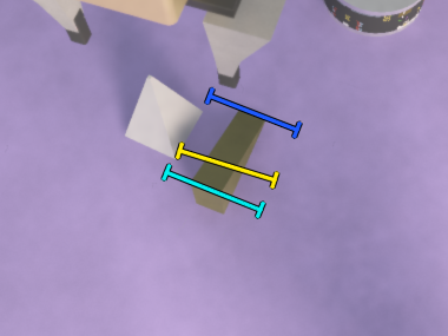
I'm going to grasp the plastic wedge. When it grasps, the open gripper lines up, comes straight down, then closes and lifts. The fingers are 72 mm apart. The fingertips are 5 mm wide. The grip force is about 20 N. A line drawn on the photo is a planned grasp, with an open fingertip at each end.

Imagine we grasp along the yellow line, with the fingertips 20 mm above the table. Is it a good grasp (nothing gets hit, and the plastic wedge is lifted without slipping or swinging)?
Yes
